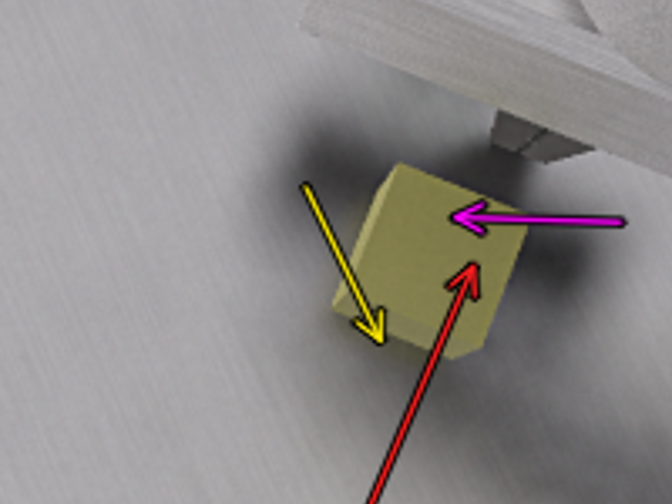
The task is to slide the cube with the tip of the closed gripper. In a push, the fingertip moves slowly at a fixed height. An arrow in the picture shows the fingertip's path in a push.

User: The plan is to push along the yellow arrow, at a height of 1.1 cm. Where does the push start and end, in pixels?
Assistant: From (305, 186) to (380, 340)

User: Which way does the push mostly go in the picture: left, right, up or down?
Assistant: down

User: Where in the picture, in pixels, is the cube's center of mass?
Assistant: (426, 264)

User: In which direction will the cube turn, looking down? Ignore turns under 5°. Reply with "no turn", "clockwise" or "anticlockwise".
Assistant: anticlockwise
